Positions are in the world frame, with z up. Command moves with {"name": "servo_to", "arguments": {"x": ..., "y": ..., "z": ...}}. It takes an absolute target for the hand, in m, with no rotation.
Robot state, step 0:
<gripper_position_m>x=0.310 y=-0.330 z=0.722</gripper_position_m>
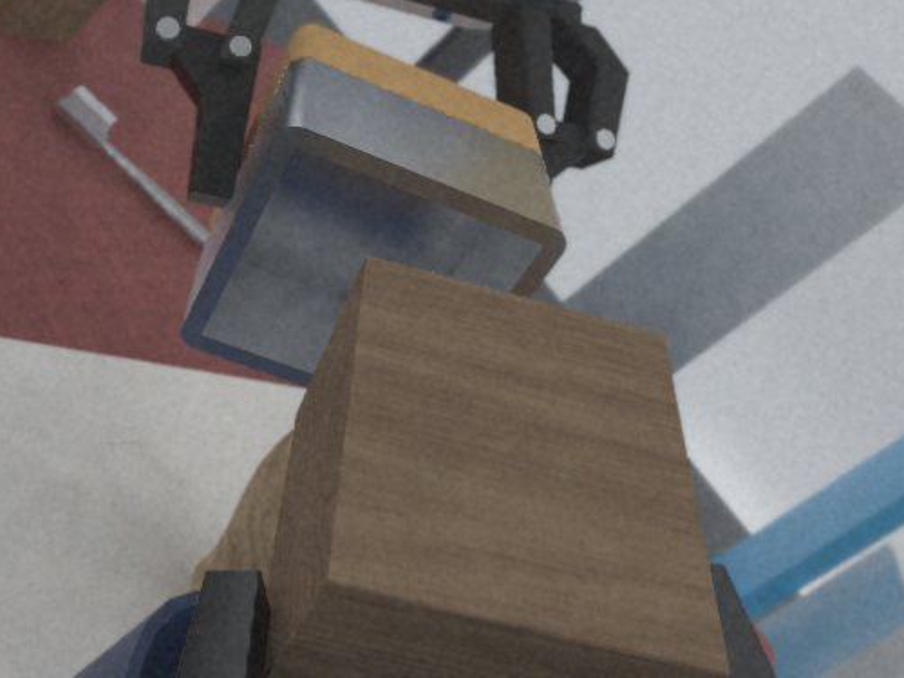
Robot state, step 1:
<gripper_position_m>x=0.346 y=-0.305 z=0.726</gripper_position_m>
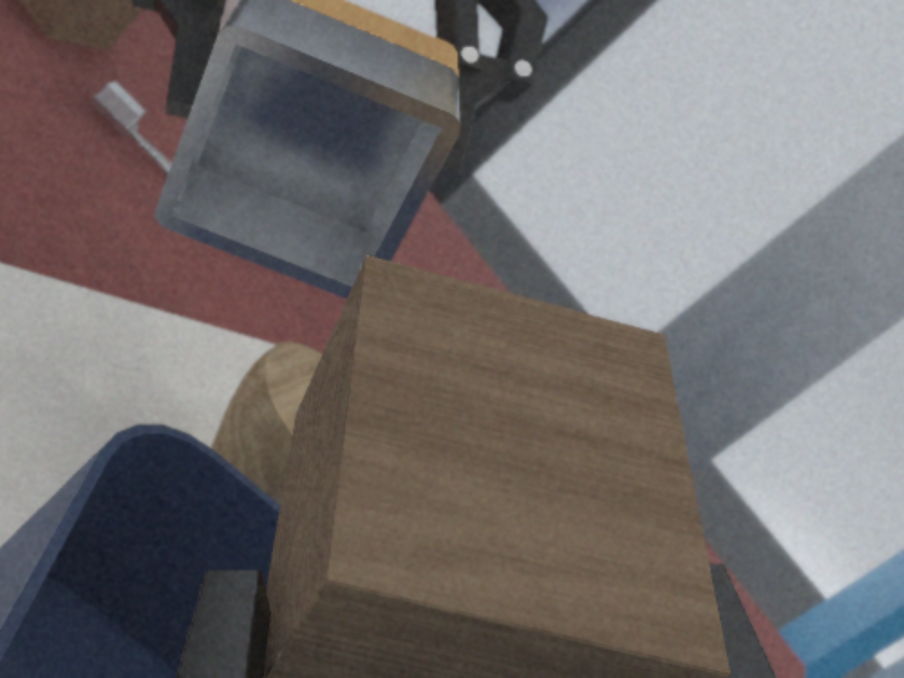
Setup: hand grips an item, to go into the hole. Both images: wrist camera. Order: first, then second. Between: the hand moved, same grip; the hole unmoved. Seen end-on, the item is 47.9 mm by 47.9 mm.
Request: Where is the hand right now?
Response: x=0.346 y=-0.305 z=0.726
